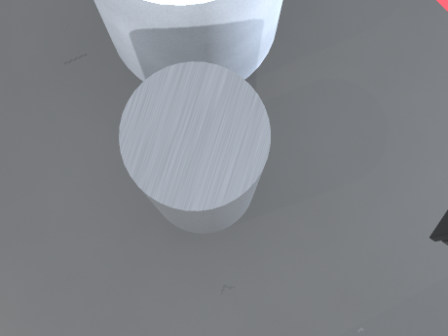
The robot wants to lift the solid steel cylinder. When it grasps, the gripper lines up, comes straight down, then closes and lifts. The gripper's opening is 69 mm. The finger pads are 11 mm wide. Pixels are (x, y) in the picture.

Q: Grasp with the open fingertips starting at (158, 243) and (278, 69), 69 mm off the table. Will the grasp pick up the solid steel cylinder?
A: Yes.
